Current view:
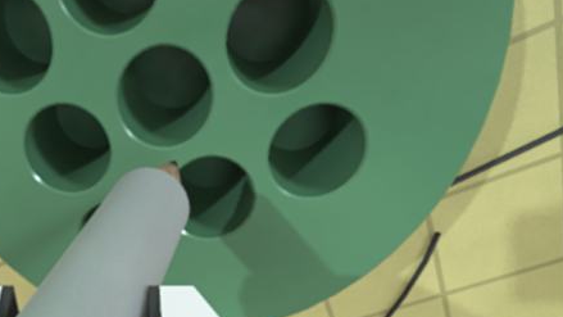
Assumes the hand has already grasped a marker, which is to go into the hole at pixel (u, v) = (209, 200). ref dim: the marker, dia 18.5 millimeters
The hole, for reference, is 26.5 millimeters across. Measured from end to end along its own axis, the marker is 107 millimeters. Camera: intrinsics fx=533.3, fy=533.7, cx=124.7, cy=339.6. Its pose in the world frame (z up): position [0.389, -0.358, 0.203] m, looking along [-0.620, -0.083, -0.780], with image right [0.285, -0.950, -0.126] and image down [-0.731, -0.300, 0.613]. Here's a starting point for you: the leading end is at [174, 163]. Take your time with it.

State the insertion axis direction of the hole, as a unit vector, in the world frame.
[0.00, 0.00, -1.00]

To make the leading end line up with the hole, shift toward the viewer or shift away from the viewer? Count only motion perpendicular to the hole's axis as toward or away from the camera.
away

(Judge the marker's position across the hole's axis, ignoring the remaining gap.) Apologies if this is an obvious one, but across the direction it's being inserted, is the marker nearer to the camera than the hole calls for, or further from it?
nearer

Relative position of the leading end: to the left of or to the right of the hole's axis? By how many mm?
left, 11 mm

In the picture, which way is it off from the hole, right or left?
left

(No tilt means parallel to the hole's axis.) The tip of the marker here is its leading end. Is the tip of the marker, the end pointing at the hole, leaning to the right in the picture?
Yes

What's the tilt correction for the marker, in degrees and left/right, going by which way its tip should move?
8° left

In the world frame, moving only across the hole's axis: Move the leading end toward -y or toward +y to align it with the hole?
-y

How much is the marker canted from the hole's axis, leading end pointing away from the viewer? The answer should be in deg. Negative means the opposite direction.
1

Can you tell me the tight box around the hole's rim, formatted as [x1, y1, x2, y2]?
[167, 157, 254, 239]

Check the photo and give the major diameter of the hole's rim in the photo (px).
88 px

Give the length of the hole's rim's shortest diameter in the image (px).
81 px

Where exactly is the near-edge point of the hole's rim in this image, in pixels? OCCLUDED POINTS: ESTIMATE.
[213, 157]

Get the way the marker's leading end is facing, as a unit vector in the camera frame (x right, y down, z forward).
[0.26, -0.59, 0.77]

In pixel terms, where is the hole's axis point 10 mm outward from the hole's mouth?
[209, 214]

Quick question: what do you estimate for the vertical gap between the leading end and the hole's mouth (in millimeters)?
11 mm

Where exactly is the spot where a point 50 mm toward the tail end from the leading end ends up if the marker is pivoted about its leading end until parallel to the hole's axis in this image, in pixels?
[160, 251]

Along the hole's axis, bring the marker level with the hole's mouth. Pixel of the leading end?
[176, 150]

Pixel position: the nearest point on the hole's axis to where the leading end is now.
[209, 216]
